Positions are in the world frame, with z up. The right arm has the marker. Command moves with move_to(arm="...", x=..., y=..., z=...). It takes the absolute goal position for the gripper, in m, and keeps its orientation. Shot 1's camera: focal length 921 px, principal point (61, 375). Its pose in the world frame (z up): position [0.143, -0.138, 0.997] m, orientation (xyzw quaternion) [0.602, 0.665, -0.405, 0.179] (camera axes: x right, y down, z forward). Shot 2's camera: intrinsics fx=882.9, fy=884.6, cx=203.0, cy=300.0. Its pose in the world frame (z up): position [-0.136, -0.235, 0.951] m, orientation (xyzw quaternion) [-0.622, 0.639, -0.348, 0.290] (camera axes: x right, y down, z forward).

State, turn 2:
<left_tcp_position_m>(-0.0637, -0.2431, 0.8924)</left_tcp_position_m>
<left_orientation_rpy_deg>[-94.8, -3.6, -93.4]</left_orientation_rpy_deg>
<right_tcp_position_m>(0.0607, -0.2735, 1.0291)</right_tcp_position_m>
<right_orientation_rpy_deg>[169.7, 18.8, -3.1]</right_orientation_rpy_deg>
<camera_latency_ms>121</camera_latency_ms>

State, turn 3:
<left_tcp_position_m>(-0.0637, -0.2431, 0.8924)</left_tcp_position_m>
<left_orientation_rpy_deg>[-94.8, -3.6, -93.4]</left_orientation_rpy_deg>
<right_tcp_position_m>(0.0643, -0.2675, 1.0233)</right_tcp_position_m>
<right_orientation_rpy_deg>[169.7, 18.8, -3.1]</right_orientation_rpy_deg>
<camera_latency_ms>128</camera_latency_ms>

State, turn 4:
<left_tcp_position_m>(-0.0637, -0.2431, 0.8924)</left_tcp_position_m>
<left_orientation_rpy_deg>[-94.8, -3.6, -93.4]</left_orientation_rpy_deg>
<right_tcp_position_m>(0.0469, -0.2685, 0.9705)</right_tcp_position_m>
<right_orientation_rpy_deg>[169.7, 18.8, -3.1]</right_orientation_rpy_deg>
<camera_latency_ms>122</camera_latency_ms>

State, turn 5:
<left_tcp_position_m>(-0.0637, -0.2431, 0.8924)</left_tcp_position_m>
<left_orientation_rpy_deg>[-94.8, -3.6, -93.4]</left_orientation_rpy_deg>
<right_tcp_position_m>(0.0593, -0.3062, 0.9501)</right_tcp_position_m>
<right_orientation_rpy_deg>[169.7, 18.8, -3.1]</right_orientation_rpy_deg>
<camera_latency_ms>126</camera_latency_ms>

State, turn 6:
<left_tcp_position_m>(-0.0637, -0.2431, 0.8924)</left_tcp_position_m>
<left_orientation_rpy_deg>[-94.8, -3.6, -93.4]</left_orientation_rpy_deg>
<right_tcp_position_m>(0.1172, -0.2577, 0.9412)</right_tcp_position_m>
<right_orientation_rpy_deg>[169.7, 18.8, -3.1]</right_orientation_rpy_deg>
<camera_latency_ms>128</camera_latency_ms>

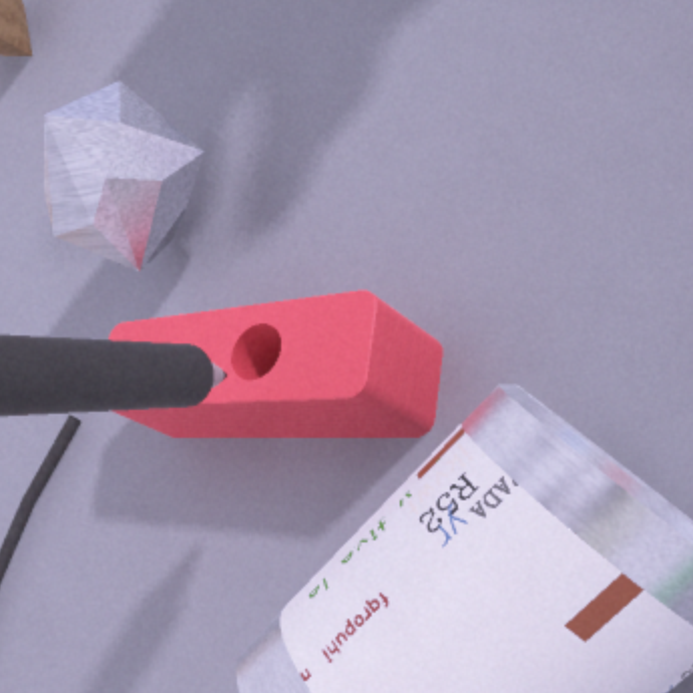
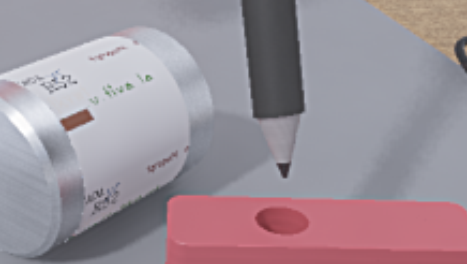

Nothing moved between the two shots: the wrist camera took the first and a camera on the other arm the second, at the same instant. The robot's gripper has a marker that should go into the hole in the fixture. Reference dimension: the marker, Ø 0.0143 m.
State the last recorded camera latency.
128 ms
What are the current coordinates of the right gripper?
(0.1172, -0.2577, 0.9412)
